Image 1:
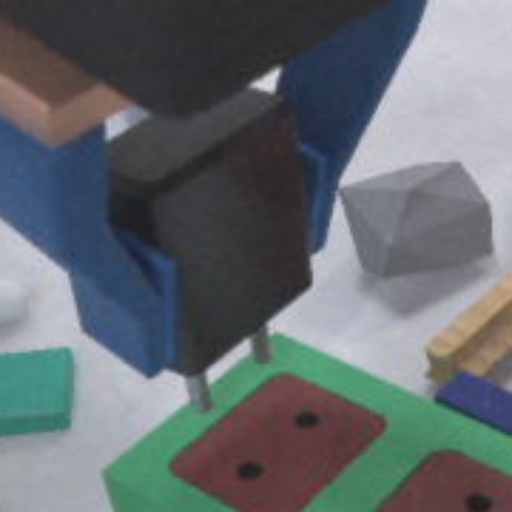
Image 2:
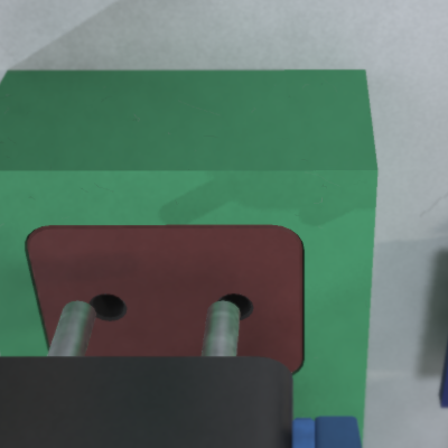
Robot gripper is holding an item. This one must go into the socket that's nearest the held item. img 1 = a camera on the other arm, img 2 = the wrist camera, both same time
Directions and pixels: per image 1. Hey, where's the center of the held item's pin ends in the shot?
(233, 384)
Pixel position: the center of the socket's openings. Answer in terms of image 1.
(278, 444)
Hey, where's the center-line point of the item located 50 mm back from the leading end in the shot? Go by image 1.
(190, 153)
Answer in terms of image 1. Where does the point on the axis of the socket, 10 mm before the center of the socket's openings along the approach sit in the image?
(274, 408)
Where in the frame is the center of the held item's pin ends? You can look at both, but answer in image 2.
(152, 310)
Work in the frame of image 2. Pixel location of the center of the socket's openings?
(171, 307)
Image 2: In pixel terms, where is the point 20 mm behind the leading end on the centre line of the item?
(125, 436)
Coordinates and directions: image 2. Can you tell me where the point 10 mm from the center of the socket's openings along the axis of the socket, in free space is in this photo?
(162, 359)
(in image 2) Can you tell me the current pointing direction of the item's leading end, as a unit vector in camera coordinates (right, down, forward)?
[0.00, -0.51, 0.86]
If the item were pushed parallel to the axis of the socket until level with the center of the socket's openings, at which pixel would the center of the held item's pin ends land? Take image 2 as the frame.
(163, 252)
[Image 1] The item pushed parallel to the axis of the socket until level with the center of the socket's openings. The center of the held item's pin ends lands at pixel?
(239, 425)
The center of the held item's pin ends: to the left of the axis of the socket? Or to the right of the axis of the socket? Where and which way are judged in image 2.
left
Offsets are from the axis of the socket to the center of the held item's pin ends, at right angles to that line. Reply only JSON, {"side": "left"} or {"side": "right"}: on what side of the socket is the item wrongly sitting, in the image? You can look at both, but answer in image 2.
{"side": "left"}
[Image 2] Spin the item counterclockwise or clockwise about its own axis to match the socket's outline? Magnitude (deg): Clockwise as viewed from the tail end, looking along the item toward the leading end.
0°
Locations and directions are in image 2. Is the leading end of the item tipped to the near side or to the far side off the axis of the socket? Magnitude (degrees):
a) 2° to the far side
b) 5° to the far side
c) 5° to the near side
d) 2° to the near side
a
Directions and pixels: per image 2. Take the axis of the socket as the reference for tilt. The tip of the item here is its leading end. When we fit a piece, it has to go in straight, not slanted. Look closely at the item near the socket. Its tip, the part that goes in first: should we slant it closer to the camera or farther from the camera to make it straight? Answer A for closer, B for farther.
A
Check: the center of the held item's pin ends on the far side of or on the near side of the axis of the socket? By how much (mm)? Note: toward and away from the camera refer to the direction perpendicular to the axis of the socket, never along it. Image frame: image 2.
near side, 11 mm
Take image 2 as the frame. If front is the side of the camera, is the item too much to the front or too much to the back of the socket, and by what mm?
Too much to the front, 11 mm.
